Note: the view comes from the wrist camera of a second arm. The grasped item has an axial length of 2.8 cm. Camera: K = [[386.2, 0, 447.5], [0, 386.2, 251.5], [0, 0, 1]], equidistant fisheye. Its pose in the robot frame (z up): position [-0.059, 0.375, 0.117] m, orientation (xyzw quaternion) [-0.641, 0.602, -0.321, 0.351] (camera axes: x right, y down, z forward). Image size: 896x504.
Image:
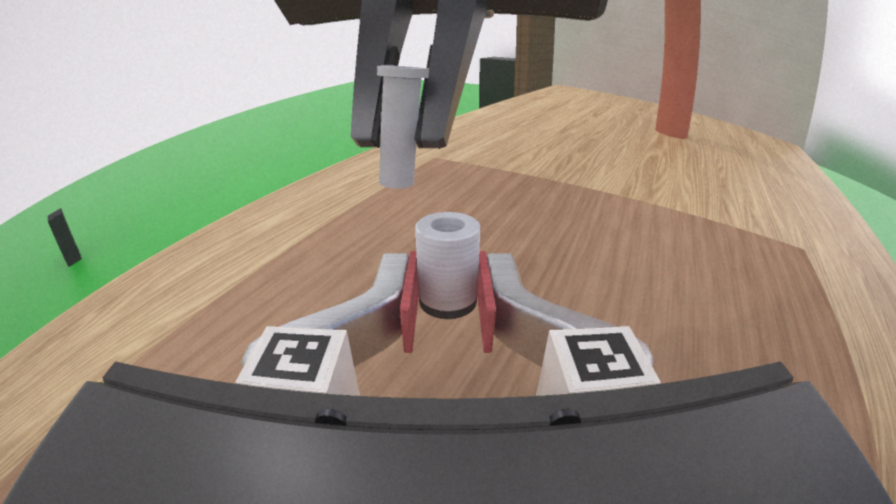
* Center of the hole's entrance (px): (447, 224)
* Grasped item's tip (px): (396, 182)
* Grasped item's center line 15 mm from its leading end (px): (399, 122)
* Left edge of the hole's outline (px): (430, 224)
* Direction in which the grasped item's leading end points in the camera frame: [-0.10, 0.87, 0.49]
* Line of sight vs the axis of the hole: 65°
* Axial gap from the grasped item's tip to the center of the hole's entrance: 11.1 mm
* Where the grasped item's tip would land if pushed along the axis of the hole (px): (398, 223)
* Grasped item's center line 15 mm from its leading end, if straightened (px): (393, 122)
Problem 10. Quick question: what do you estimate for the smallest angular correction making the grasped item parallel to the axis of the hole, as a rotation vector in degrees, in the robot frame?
[-6, 0, 0]
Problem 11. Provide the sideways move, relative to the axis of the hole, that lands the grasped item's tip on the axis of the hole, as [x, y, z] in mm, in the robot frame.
[0.2, -12.6, -0.1]
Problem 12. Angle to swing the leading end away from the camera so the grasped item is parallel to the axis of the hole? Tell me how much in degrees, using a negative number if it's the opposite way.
-1
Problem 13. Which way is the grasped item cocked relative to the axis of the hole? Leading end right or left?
Left
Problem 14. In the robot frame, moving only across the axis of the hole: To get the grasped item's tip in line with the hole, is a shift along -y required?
Yes
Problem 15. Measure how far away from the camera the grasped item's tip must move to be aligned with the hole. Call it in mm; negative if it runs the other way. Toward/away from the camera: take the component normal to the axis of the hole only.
-1.6
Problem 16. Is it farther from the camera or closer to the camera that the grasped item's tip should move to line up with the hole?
Closer
